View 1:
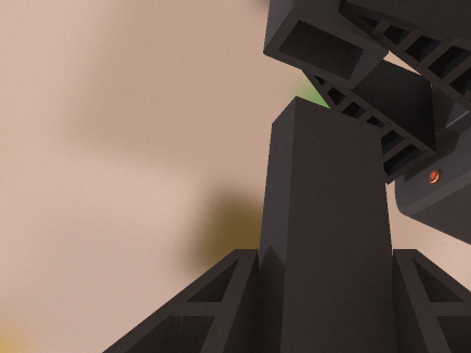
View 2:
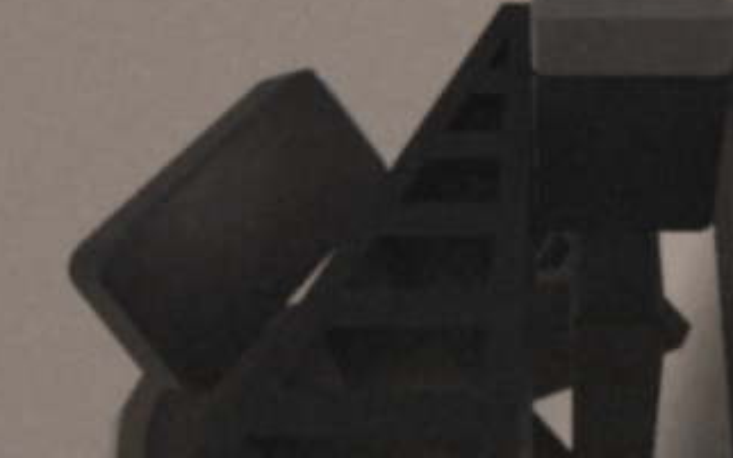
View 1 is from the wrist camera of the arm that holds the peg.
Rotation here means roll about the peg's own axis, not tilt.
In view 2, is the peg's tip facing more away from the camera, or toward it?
Toward
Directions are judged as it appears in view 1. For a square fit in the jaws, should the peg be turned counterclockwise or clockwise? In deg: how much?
Counterclockwise, 31 degrees
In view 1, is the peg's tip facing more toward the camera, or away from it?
Away
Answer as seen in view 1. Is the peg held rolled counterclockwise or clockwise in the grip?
Clockwise
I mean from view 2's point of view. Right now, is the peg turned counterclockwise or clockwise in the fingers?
Counterclockwise
